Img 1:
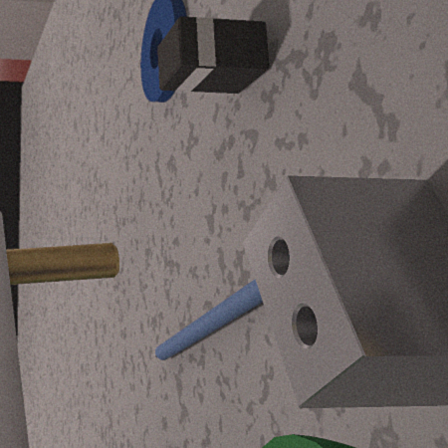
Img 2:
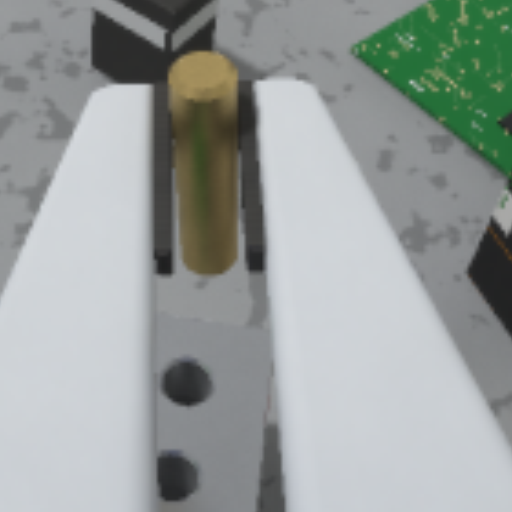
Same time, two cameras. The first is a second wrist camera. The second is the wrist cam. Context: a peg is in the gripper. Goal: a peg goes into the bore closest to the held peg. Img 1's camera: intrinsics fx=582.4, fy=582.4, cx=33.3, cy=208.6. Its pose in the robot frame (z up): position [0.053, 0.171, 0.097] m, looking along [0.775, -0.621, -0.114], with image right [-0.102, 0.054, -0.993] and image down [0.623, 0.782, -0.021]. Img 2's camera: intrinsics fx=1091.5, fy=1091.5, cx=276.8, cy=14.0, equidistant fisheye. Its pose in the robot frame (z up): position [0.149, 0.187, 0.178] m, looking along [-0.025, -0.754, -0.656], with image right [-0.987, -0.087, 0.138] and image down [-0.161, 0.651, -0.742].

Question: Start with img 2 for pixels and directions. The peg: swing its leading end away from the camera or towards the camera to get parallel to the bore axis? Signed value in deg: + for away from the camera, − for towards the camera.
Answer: -1
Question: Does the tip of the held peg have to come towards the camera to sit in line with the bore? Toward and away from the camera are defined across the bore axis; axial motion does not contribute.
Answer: no
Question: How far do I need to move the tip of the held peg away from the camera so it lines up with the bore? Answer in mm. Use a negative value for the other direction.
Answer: +1.4
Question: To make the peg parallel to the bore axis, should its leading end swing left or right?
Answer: left
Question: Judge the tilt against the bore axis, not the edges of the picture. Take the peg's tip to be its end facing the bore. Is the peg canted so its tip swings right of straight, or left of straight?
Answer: Right
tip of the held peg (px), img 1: (117, 259)
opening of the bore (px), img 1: (278, 256)
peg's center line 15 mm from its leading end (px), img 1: (43, 264)
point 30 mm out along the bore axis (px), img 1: (140, 255)
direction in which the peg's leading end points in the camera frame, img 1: [1.00, -0.06, 0.04]
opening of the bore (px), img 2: (187, 381)
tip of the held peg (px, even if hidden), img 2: (209, 256)
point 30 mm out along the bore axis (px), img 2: (204, 270)
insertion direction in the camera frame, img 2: [-0.14, 0.74, 0.66]
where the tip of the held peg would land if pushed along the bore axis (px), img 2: (188, 390)
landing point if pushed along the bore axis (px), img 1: (281, 261)
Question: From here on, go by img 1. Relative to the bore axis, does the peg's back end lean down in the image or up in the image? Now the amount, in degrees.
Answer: 5° down
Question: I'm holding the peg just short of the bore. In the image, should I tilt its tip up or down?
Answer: Down
